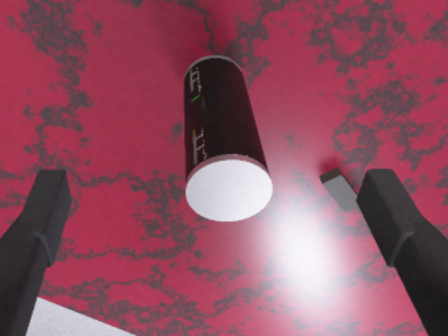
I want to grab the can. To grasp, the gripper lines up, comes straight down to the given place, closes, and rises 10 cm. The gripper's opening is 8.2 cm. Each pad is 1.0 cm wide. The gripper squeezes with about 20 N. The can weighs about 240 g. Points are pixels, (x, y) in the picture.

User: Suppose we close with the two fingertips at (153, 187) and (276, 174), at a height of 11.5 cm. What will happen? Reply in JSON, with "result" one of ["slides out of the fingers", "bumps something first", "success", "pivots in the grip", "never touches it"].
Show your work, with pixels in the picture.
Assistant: Way in: clear.
The fingers overlap it by 1.9 cm from their tips.
Width at the pads: 5.3 cm
Once gripped, the pads press on it about 10° from head-on.
Weight: about 240 g
Center of mass: (219, 127), 0.8 cm horizontally from the middle of where it's gripped
The pads can hold that.
Answer: {"result": "success"}
